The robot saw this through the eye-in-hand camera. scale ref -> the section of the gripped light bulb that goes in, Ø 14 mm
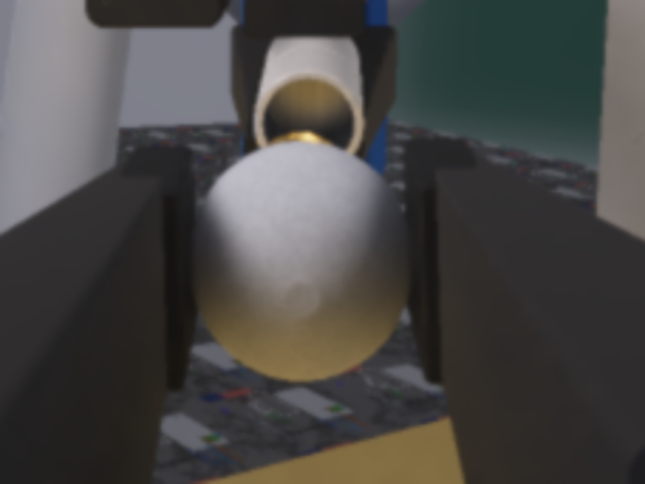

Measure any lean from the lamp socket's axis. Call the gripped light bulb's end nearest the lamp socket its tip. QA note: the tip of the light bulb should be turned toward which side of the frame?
Right
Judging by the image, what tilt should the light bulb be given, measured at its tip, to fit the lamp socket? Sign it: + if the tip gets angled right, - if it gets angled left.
2°
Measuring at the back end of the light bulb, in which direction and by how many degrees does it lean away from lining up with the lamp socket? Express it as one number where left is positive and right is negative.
-2°
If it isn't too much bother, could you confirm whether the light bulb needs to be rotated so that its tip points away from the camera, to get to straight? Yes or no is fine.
No
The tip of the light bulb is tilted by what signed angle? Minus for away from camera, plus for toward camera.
-4°
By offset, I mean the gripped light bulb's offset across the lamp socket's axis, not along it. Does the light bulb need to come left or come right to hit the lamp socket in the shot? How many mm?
Right, 0.7 mm
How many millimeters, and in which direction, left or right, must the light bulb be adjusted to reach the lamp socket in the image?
0.7 mm, right
